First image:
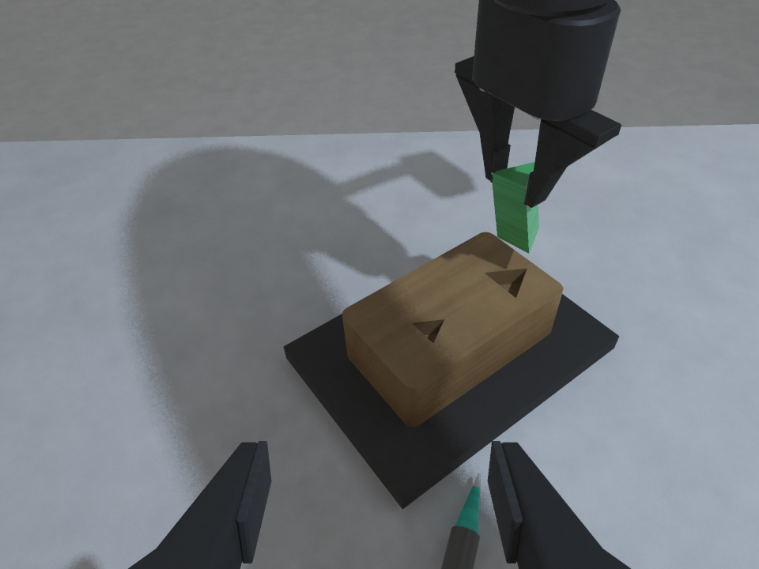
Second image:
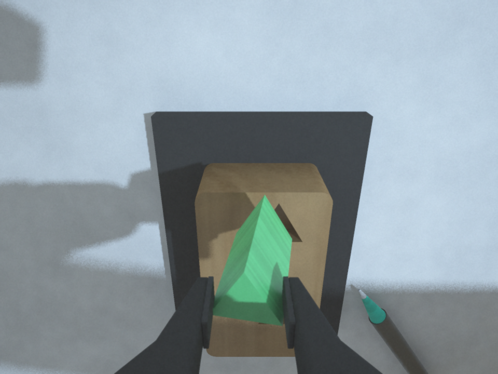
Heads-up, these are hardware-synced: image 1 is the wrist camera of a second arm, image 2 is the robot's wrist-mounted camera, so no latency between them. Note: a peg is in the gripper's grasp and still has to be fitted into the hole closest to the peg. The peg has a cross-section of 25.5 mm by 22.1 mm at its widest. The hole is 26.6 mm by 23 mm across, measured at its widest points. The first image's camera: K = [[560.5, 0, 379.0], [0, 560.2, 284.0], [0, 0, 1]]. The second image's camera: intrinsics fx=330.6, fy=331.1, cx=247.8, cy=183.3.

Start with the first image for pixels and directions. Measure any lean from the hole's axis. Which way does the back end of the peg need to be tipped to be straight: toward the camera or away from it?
The back end needs to be tipped toward the camera.

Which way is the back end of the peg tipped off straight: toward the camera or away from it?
The back end is tipped away from the camera.

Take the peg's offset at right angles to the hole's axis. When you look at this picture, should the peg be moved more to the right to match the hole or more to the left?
left

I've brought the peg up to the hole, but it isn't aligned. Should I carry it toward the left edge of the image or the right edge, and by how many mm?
The left edge, 2.8 mm

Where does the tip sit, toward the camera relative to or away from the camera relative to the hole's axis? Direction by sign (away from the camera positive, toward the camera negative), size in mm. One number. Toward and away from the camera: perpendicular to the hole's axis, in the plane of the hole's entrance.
17.0

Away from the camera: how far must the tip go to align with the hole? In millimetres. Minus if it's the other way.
-17.0

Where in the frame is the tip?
(521,239)

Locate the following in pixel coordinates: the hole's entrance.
(509,279)

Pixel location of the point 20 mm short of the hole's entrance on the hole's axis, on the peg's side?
(513,255)

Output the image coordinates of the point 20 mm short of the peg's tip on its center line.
(519,211)

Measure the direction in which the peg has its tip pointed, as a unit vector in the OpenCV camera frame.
[0.21, 0.74, 0.64]

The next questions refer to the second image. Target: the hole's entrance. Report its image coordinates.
(277,229)

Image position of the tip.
(264,222)

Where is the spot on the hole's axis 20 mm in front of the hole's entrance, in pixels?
(281,253)

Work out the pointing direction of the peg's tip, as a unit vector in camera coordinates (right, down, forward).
[0.18, -0.49, 0.85]

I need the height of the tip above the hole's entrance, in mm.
18.0 mm

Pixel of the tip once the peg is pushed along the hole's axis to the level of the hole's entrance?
(262,203)

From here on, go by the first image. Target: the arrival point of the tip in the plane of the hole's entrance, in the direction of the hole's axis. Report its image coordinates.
(517,261)

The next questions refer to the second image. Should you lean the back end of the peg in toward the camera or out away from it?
toward
